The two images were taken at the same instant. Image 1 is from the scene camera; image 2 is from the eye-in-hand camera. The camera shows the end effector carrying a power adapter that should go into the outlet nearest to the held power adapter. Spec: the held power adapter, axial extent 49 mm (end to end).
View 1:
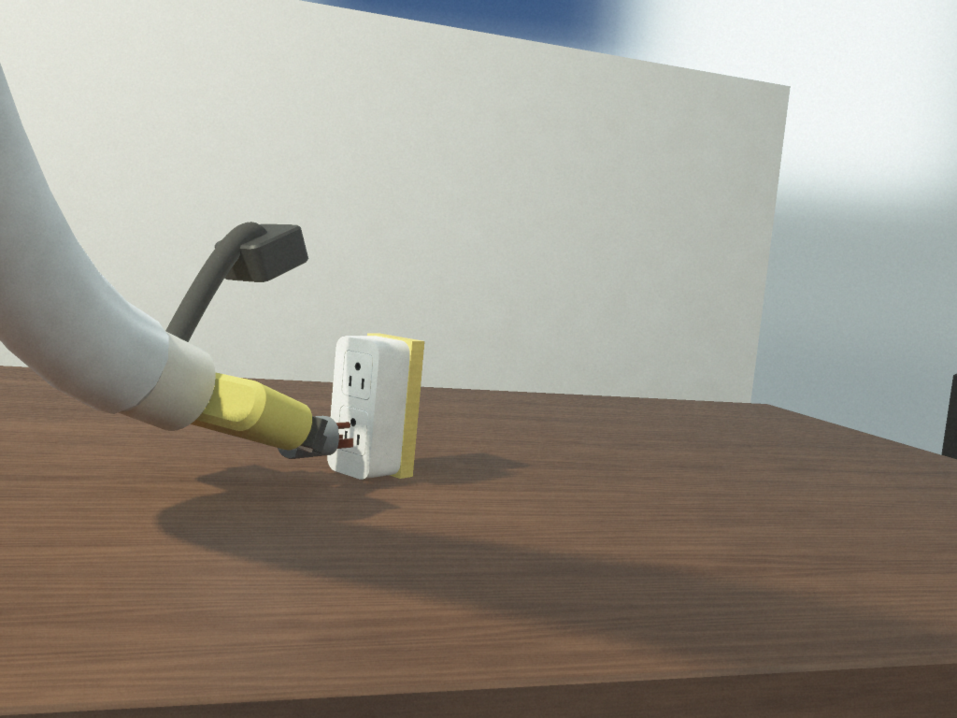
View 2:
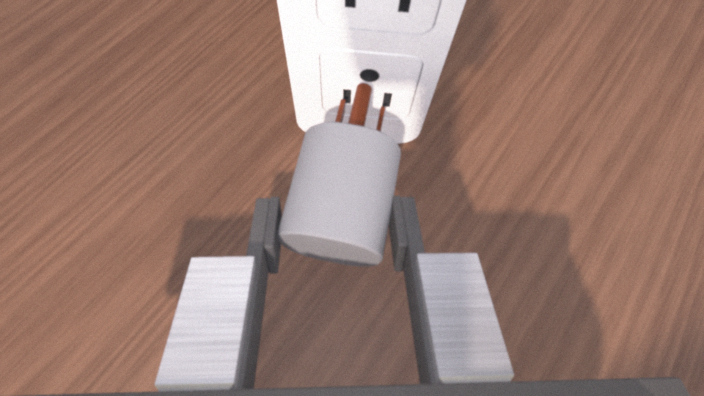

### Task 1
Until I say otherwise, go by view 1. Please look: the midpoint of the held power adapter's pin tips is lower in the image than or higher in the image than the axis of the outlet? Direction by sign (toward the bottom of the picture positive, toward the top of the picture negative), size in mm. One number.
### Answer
+1.6

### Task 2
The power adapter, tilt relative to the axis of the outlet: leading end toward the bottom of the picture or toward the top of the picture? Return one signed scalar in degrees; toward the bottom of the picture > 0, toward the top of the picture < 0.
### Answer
+1
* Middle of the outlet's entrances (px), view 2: (368, 88)
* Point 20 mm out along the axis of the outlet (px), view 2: (363, 145)
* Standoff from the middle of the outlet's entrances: 2.5 mm
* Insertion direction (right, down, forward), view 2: [0.08, -0.92, 0.39]
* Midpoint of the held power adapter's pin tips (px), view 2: (363, 98)

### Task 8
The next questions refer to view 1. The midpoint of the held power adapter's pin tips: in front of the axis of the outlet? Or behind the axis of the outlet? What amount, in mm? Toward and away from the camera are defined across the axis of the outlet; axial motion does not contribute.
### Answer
1.6 mm behind

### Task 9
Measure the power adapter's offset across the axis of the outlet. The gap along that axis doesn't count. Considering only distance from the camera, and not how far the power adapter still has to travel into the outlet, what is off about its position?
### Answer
It is too far from the camera
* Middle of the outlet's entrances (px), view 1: (352, 430)
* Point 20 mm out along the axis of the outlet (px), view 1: (330, 432)
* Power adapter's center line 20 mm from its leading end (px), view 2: (350, 155)

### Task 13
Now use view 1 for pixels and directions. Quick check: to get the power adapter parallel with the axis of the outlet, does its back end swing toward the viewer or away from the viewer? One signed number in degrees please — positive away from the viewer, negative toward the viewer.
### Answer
-7

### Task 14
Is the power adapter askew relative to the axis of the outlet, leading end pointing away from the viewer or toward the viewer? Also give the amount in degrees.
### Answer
7 degrees toward
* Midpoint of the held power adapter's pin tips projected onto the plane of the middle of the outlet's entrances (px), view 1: (351, 433)
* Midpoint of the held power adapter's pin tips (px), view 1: (348, 433)
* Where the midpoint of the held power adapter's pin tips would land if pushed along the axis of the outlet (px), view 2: (364, 91)
